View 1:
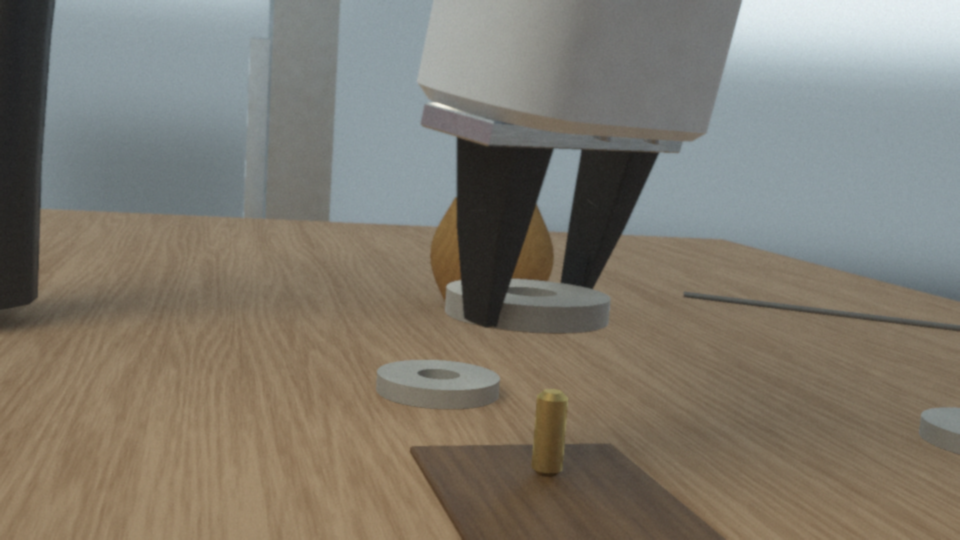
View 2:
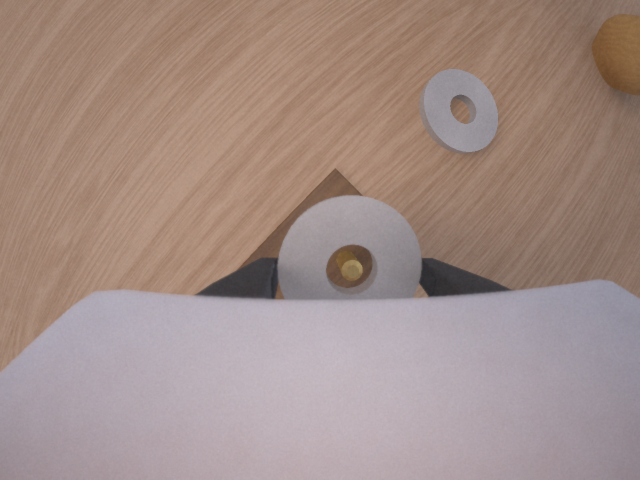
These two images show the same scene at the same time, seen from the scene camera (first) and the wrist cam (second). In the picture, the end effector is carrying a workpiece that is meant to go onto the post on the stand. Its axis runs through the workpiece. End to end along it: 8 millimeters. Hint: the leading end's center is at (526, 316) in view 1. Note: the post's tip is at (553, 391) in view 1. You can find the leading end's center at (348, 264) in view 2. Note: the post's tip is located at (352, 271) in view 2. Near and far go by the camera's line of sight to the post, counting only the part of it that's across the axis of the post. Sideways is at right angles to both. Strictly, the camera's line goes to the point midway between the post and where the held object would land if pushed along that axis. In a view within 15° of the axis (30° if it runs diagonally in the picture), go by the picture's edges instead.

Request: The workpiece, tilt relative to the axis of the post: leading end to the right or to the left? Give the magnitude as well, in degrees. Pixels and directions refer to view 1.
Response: 0.0°
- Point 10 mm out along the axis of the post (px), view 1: (555, 359)
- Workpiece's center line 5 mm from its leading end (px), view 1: (527, 300)
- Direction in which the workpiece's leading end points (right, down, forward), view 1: [-0.07, 0.99, 0.13]
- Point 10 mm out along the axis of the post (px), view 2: (356, 277)
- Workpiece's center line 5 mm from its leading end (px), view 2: (350, 268)
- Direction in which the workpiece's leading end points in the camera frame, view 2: [-0.04, -0.12, 0.99]
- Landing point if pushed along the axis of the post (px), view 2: (341, 252)
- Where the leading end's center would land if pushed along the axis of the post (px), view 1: (520, 389)
